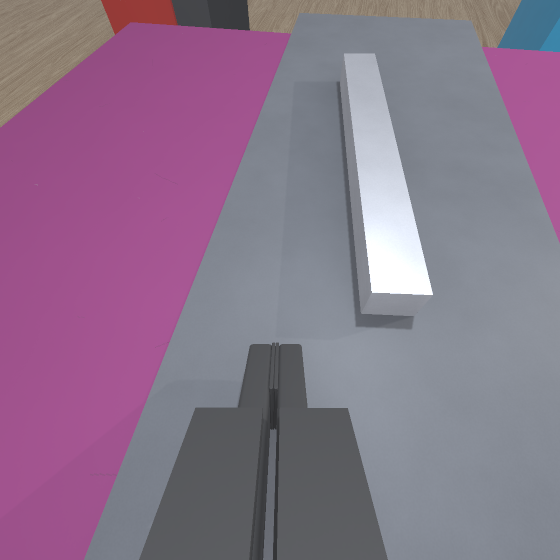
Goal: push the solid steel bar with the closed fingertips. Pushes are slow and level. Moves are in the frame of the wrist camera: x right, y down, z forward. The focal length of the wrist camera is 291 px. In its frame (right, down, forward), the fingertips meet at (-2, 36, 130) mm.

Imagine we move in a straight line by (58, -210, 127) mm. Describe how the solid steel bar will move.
It slides along with almost no turn.
